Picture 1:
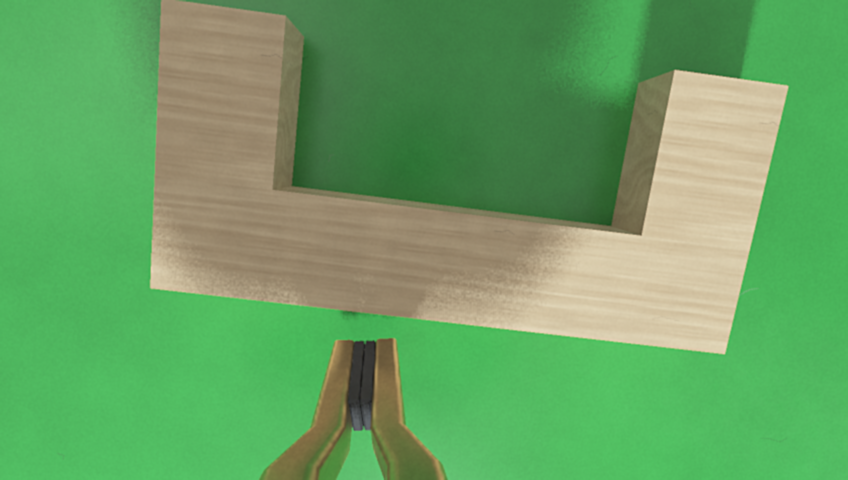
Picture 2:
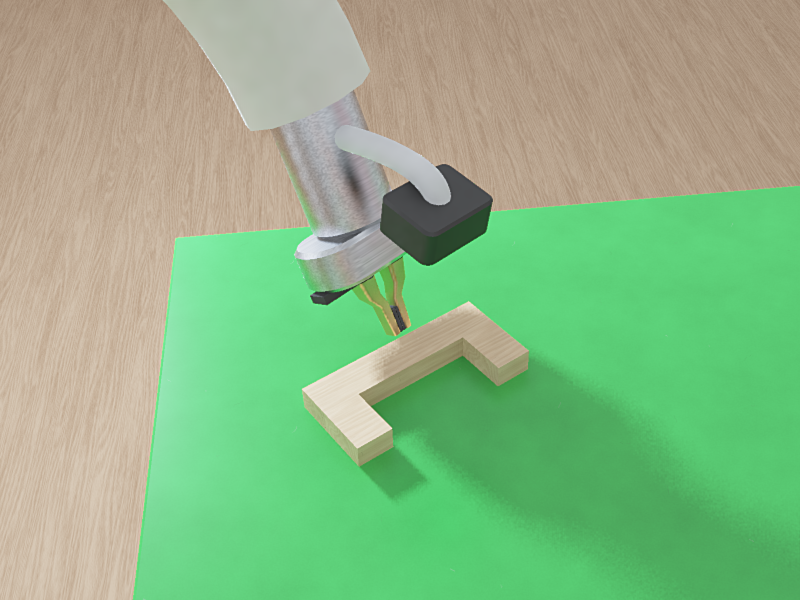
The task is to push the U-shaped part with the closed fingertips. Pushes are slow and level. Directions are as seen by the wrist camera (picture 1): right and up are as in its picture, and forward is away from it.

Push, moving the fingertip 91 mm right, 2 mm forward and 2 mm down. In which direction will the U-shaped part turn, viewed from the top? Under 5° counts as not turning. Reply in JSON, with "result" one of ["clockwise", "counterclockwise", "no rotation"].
{"result": "no rotation"}

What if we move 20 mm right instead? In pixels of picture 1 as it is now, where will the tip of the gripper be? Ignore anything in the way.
[455, 354]

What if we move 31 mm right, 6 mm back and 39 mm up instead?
[510, 178]

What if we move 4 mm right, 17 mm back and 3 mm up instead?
[378, 362]

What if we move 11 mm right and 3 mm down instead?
[416, 366]
